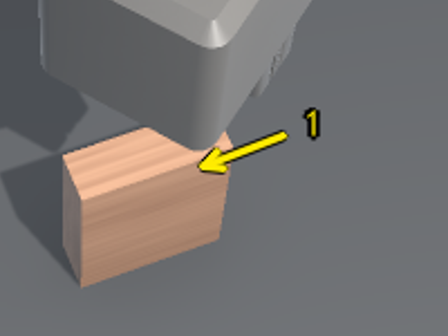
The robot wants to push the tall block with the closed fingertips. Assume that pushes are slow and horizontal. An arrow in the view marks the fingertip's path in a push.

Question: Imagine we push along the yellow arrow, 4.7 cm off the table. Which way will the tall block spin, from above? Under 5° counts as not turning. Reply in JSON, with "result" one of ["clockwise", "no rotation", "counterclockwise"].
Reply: {"result": "no rotation"}
